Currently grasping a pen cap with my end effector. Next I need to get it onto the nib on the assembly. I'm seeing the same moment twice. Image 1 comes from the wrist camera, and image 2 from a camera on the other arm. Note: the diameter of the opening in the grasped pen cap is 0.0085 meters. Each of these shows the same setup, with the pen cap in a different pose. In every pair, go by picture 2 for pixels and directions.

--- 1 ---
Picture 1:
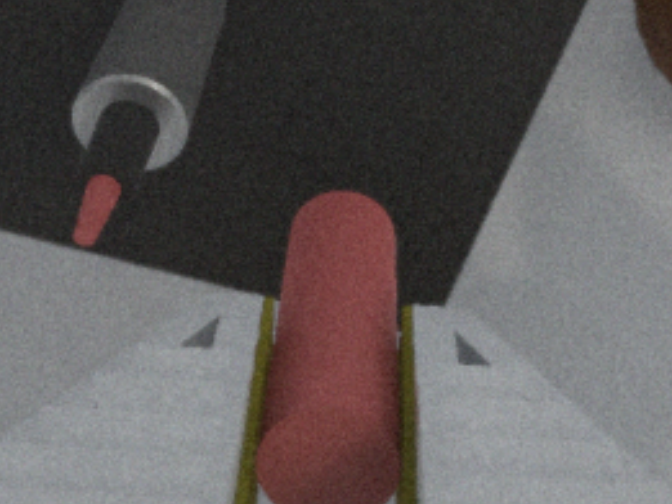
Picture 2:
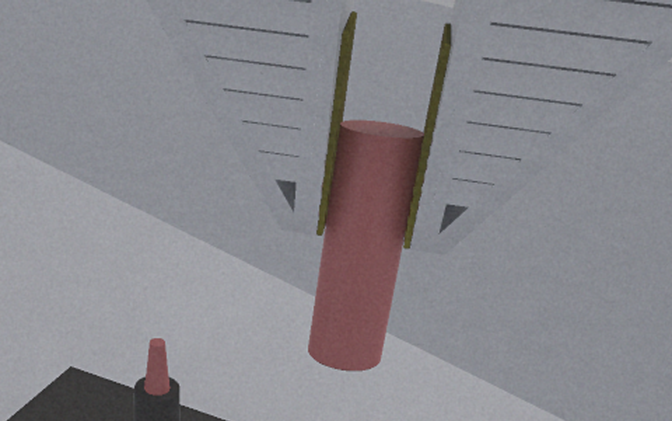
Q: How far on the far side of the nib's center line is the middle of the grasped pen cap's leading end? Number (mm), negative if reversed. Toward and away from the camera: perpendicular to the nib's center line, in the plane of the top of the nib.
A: -0.8
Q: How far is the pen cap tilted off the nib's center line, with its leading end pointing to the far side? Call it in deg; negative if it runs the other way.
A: -9
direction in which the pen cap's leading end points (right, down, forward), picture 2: [-0.10, 0.87, 0.48]

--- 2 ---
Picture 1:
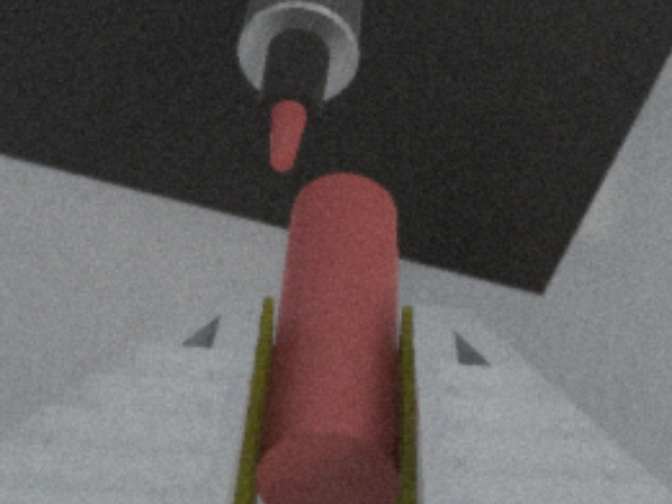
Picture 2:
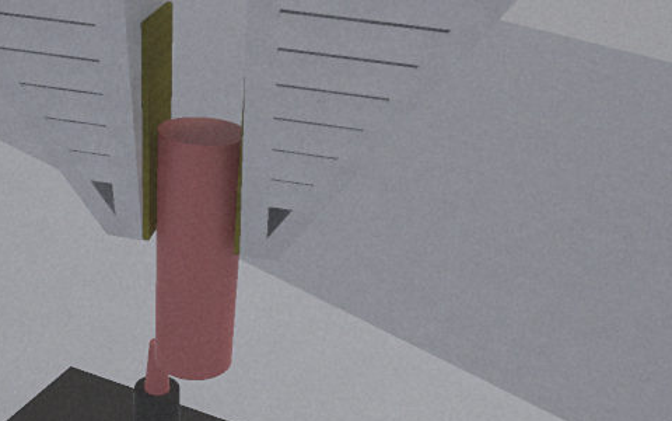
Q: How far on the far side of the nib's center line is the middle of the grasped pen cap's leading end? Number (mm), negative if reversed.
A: -7.0
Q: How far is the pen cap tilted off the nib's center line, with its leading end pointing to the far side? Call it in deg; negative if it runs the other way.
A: -2
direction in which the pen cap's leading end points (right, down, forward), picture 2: [-0.08, 0.81, 0.58]
